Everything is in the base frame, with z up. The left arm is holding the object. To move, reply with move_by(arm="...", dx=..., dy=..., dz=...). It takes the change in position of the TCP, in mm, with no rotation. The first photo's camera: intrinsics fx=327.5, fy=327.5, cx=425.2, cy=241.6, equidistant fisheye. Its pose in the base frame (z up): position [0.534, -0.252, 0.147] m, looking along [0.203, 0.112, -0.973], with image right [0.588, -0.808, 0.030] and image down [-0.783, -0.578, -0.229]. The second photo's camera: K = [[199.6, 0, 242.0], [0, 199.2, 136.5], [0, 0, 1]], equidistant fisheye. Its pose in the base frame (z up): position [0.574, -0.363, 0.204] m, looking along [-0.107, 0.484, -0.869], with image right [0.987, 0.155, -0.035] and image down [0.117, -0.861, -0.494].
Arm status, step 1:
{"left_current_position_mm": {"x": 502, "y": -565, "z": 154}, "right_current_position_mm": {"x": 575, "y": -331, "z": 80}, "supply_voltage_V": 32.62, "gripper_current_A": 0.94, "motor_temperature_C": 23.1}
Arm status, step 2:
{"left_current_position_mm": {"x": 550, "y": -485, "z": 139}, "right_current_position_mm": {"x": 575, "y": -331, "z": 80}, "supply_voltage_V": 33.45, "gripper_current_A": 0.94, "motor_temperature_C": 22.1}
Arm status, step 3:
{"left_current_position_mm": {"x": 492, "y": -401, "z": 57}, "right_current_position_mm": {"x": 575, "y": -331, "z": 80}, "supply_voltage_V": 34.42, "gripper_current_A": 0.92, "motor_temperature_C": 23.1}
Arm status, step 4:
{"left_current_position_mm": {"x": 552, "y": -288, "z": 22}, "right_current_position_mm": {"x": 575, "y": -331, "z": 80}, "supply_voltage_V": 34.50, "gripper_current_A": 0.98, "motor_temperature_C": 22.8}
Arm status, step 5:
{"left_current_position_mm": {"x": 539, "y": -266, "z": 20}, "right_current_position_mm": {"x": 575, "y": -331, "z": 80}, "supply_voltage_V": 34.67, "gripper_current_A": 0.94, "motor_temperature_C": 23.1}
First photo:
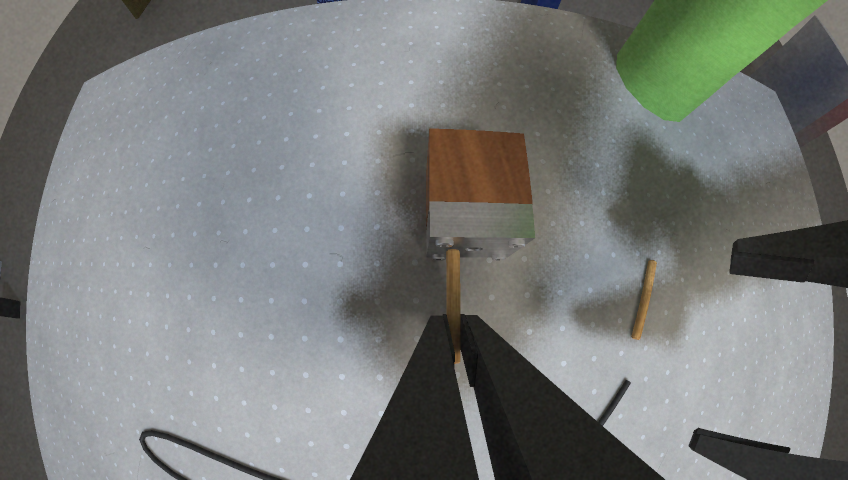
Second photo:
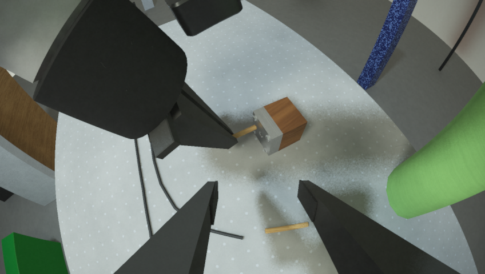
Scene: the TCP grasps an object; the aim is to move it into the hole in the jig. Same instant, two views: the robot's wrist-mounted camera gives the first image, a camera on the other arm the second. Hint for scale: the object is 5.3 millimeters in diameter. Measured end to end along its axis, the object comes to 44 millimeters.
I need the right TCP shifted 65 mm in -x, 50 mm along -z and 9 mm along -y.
move_by(arm="right", dx=-65, dy=-9, dz=-50)
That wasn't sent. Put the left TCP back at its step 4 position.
move_by(arm="left", dx=13, dy=-22, dz=2)
